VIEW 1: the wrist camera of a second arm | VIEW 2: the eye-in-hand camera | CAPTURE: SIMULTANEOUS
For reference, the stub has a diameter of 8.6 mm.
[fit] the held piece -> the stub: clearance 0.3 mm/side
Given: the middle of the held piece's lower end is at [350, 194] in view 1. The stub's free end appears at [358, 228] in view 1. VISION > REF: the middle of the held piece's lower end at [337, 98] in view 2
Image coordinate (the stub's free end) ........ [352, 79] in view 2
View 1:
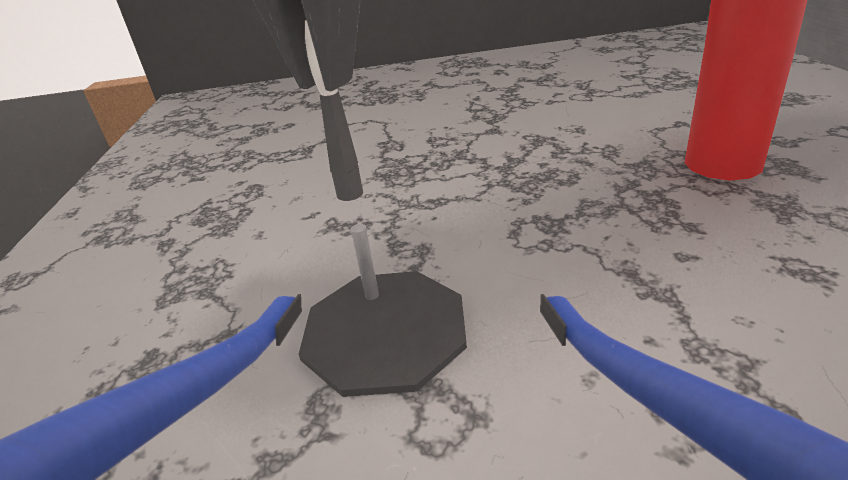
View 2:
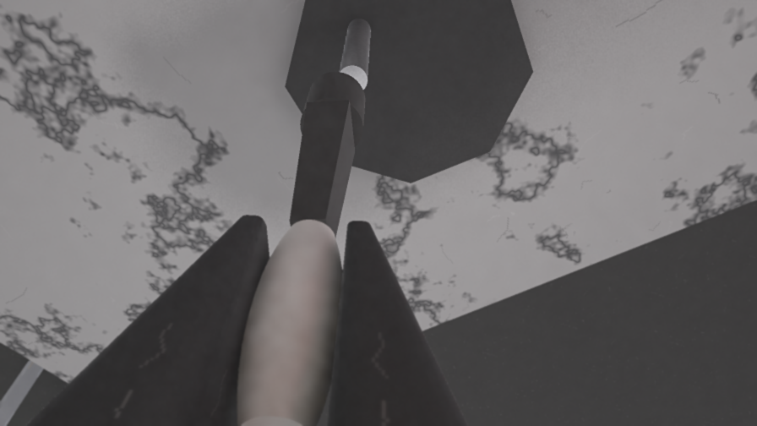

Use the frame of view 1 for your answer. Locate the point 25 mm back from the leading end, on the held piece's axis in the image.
[341, 152]
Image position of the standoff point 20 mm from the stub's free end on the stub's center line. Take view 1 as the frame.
[351, 197]
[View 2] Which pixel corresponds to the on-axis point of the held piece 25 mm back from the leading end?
[328, 145]
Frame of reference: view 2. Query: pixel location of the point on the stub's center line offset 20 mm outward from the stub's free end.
[348, 108]
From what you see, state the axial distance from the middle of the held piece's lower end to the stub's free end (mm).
20
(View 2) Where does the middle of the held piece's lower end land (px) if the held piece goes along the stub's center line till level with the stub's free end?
[342, 71]
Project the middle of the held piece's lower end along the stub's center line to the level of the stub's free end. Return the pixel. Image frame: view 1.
[356, 224]
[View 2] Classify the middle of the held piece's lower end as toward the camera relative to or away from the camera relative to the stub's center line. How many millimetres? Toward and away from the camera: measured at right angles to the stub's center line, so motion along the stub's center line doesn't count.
2 mm toward
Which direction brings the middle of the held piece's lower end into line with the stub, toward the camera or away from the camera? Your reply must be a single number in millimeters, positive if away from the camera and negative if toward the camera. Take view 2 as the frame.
2
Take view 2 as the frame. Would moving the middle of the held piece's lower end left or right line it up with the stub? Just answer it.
right
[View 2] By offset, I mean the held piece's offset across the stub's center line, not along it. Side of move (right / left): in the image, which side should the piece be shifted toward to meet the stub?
Right
